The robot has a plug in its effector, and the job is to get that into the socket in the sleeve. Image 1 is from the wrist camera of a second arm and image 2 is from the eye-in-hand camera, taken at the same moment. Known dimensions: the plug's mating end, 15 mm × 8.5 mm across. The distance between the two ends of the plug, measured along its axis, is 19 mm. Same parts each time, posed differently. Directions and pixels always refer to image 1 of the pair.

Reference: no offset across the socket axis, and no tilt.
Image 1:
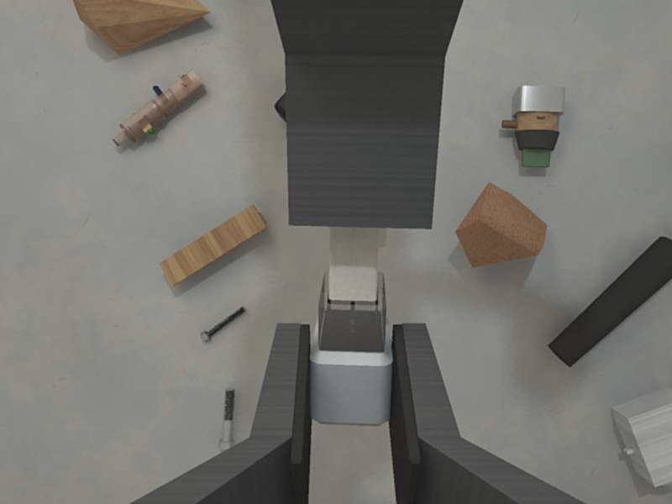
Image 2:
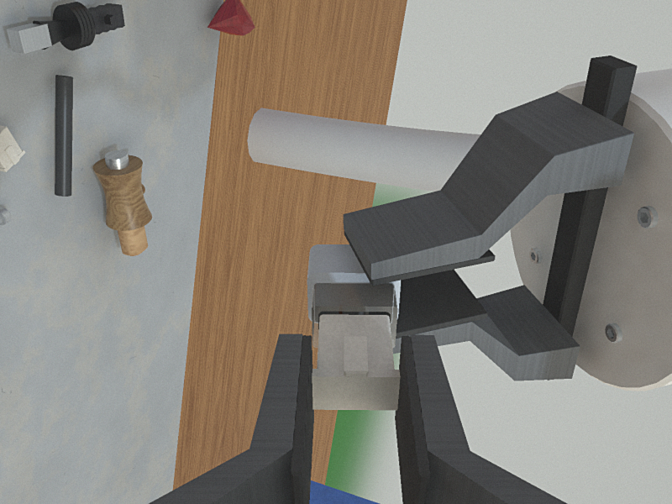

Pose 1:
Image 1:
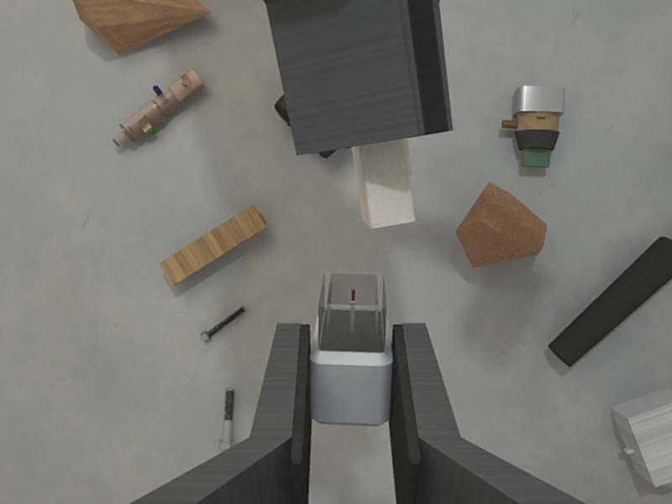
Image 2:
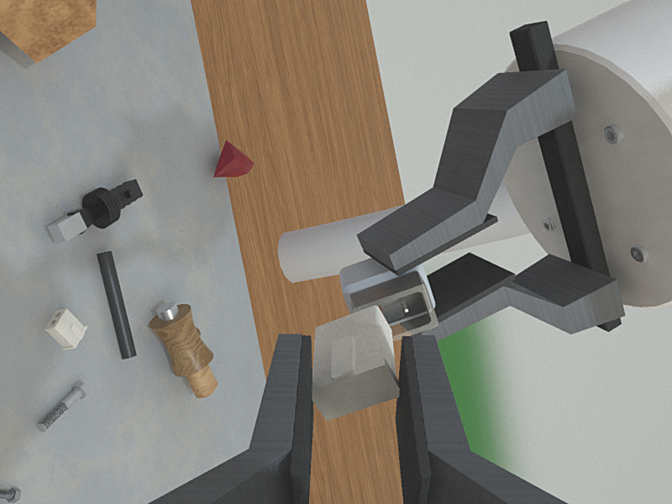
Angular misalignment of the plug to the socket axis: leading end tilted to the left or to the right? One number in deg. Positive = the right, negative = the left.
10
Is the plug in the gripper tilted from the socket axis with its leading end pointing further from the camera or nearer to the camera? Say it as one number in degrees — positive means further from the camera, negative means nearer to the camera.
-8

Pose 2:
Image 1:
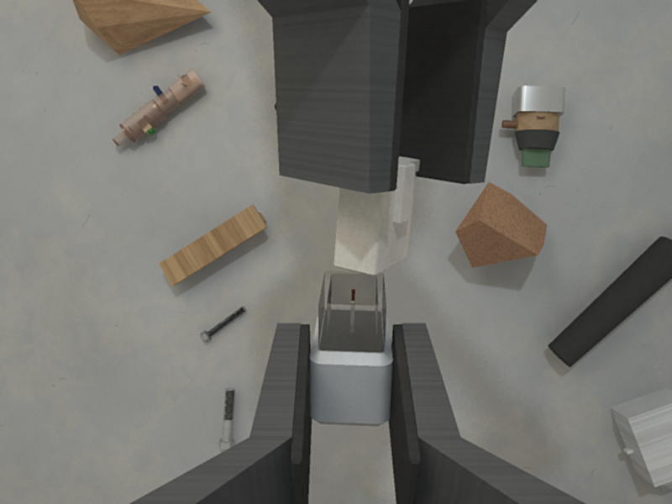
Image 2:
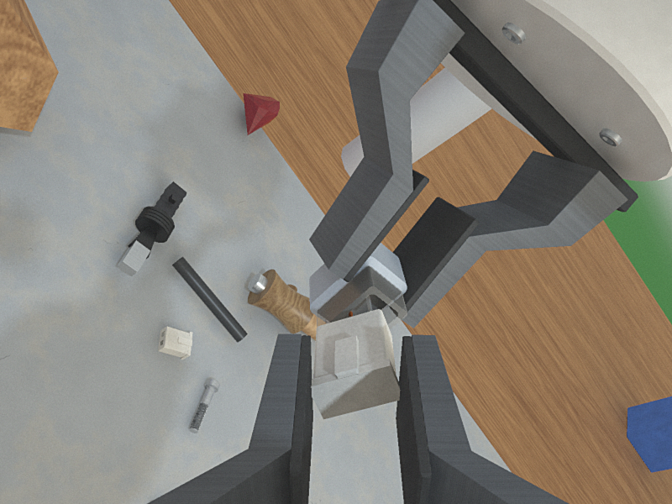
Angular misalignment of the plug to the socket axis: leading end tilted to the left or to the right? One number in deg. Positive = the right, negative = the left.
-3
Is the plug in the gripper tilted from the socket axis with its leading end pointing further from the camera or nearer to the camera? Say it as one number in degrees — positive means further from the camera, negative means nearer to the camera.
-2
